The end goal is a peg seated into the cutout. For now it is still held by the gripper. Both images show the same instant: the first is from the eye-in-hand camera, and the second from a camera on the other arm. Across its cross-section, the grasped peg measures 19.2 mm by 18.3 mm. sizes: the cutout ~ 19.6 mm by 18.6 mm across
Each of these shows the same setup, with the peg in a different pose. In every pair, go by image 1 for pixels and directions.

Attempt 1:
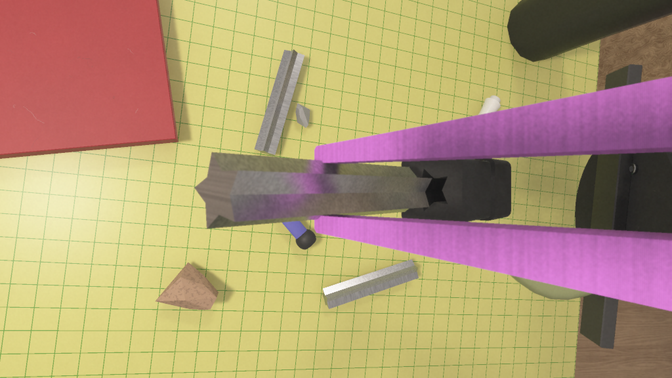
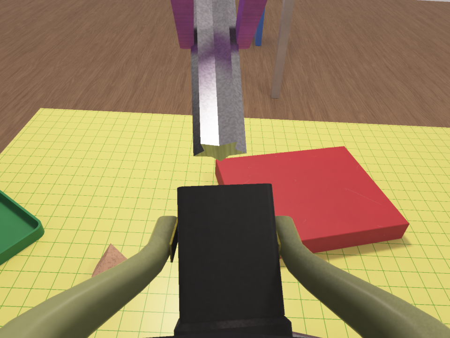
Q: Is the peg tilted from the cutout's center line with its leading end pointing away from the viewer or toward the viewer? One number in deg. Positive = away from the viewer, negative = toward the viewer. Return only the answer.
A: -1.4
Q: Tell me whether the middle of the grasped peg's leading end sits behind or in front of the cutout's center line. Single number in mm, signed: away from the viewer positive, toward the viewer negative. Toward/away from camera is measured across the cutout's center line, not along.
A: 0
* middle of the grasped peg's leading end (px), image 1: [413, 190]
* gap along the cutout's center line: 16 mm

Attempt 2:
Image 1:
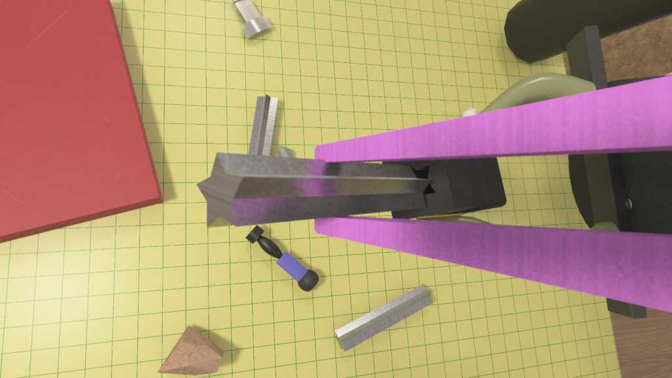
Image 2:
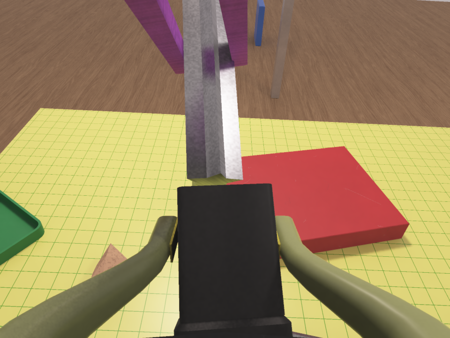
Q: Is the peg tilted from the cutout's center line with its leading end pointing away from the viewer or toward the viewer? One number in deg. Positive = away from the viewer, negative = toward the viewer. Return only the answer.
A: -0.2
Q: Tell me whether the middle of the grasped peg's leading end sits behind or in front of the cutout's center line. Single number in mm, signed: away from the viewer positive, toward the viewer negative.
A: -1
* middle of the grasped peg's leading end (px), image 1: [411, 189]
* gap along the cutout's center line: 5 mm

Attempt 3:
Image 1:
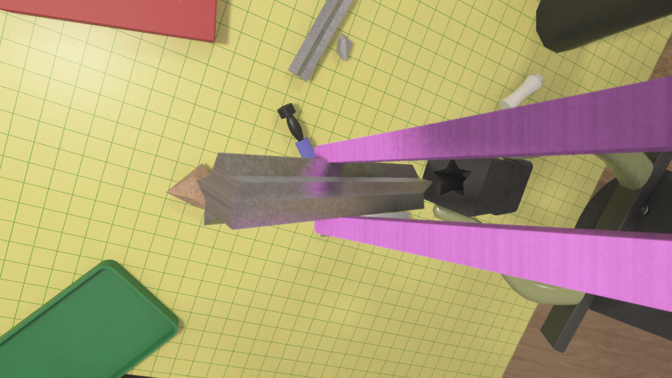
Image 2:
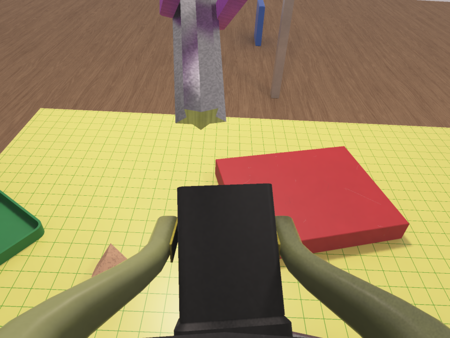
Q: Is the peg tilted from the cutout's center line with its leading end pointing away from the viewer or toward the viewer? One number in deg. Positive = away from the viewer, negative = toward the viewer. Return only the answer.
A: -0.5
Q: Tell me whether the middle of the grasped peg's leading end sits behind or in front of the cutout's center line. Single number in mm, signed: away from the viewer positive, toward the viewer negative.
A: 5
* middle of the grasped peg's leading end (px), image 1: [412, 188]
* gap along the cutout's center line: 30 mm

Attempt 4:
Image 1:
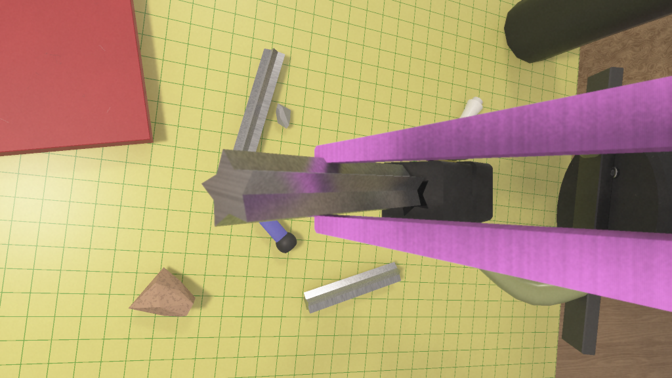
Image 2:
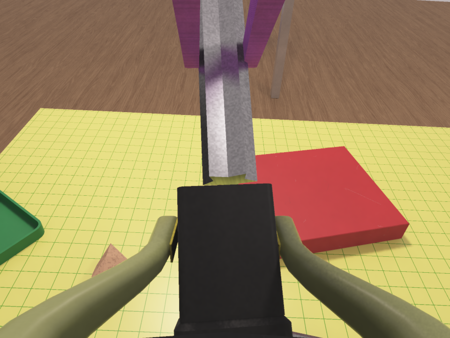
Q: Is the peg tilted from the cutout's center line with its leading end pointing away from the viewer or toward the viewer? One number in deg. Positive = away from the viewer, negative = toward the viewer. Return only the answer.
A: 0.9
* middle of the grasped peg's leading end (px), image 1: [405, 187]
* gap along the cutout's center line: 5 mm
